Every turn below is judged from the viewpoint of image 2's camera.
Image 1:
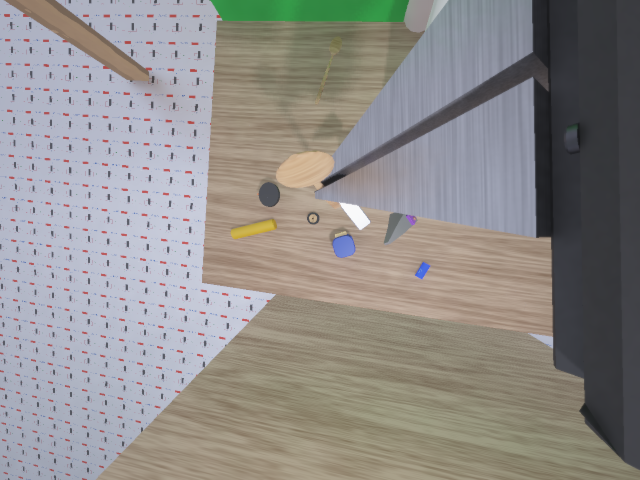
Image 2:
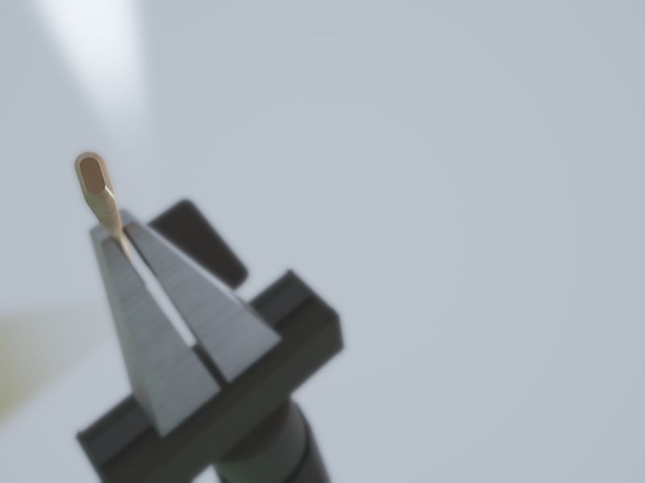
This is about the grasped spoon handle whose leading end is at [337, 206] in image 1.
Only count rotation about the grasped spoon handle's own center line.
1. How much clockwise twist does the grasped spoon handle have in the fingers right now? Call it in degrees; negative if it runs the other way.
19.3
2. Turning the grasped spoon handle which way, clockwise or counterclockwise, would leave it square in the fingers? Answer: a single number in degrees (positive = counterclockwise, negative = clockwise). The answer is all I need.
19.3
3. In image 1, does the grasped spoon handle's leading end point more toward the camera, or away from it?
away
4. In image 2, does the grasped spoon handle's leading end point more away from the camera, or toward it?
toward
